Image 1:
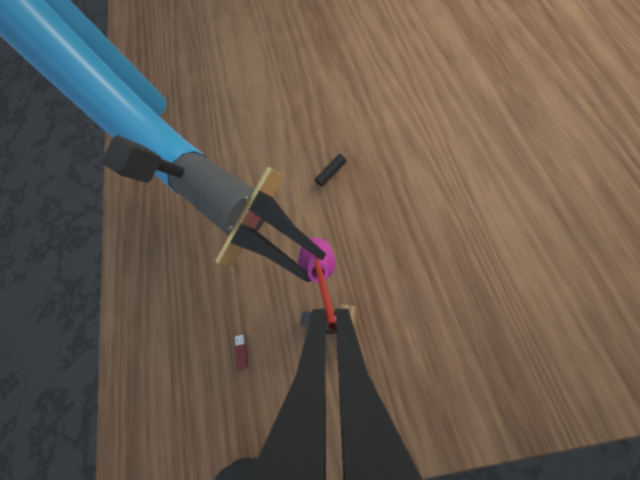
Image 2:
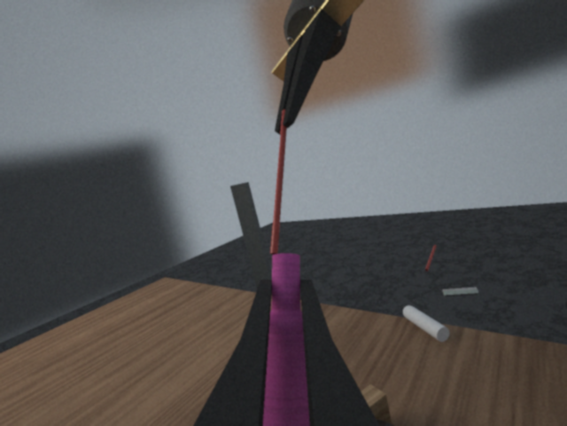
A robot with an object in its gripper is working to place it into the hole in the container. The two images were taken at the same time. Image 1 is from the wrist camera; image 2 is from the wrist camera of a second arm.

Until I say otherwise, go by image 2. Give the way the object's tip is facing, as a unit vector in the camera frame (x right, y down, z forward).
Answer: [-0.06, 0.91, -0.40]
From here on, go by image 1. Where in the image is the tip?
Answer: [316, 262]
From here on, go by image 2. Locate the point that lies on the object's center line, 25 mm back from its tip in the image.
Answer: [277, 215]
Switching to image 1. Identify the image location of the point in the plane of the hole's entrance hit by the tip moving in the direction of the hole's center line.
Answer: [316, 261]
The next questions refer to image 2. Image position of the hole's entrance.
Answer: [286, 255]
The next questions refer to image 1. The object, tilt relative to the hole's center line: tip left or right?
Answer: left
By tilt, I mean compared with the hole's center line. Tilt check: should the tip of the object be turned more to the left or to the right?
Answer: right
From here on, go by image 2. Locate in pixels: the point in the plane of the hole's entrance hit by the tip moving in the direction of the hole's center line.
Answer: [274, 254]
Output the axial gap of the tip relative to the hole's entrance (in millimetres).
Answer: 0
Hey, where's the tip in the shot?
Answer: [274, 253]
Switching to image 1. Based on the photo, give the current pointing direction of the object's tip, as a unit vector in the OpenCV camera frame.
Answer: [-0.08, -0.21, 0.97]
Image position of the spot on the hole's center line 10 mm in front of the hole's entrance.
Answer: [318, 275]
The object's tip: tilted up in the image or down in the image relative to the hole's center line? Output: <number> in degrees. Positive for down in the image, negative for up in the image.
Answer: -5.5
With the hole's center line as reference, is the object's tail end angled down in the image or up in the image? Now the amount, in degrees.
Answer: 5.5° down
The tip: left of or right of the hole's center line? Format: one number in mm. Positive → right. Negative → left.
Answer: -1
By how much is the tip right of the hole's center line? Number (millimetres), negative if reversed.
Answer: -1
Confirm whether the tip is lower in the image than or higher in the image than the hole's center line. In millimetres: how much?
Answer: 9 mm higher
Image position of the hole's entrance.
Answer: [318, 272]
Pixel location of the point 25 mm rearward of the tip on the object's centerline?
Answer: [319, 271]
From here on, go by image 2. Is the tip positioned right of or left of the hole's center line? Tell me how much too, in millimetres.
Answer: 7 mm left
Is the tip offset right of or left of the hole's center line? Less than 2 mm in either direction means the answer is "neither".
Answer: left
